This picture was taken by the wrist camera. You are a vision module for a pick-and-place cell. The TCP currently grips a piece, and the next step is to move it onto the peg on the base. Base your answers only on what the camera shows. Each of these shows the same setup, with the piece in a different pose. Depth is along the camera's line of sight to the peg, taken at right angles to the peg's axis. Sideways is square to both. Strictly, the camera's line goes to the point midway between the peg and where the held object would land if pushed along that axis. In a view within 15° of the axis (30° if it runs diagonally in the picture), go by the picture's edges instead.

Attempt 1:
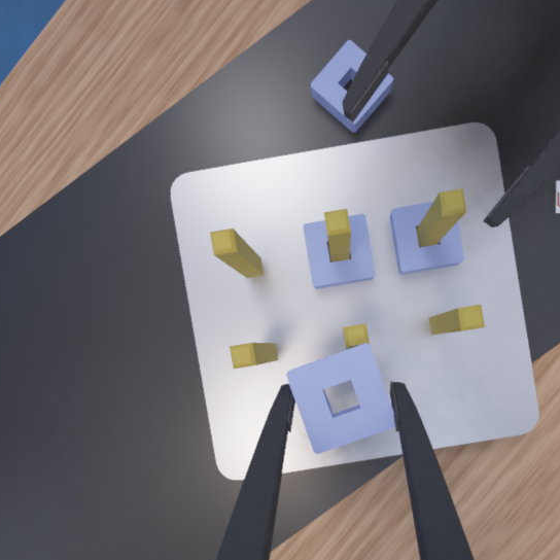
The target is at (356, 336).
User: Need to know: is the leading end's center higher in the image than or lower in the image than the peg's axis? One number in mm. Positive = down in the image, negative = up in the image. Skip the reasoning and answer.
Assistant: 23

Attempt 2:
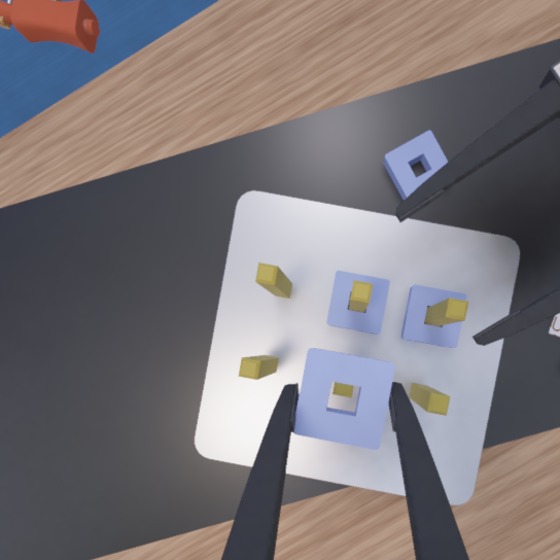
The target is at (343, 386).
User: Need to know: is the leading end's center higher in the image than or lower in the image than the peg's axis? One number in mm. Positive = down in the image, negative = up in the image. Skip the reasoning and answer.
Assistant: 0

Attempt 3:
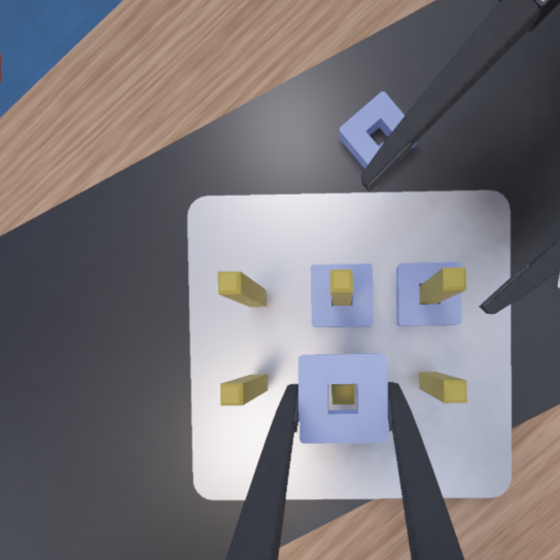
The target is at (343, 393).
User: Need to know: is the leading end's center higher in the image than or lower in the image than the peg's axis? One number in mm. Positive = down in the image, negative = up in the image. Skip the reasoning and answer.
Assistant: 0

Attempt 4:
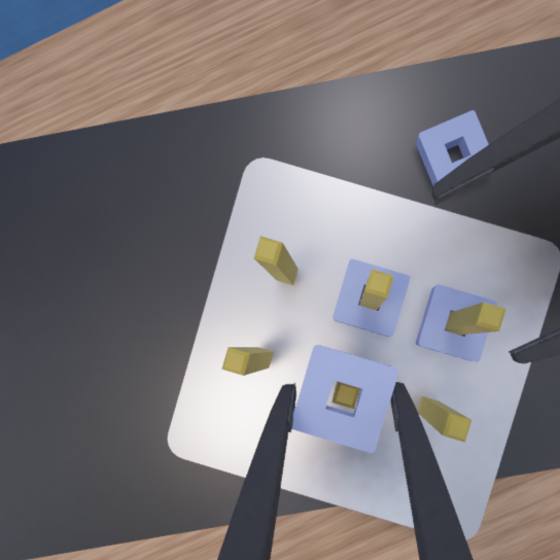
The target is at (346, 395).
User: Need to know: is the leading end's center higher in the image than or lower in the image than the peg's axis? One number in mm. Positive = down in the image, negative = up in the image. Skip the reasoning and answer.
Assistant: 0

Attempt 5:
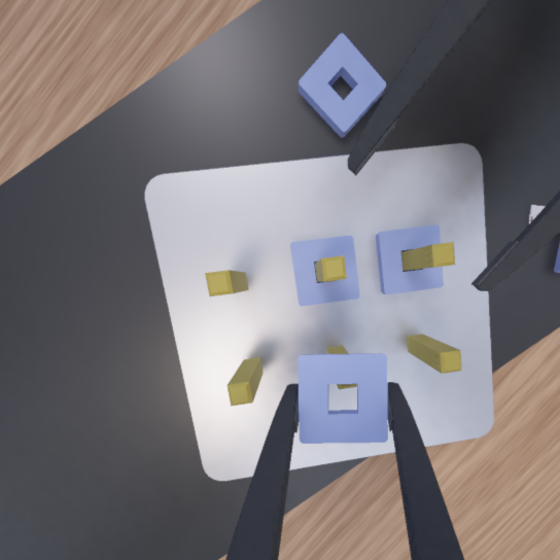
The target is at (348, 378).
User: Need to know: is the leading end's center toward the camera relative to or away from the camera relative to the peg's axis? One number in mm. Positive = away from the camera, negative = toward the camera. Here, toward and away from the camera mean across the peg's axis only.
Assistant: 1

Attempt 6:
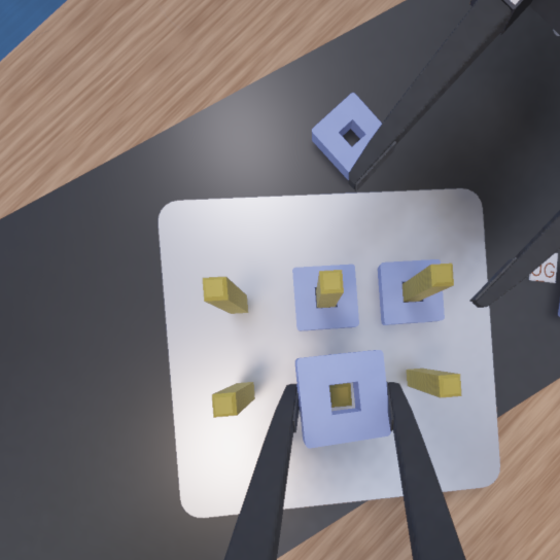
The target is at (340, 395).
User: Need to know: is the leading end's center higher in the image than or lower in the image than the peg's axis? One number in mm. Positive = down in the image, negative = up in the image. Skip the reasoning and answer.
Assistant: -1

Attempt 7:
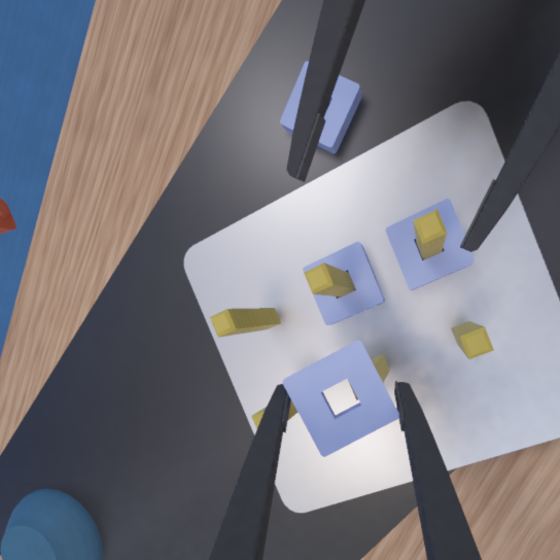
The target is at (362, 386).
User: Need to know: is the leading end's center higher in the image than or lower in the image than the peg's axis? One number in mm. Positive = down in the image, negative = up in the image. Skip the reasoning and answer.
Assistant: 3

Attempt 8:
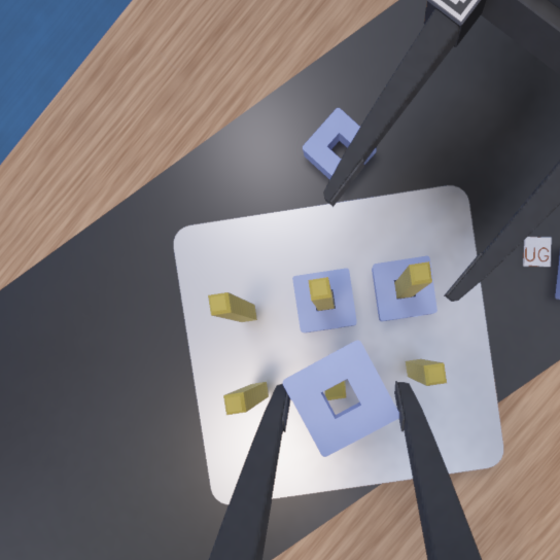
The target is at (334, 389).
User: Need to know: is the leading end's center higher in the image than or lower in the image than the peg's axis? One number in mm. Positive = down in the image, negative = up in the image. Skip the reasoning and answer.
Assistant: 0
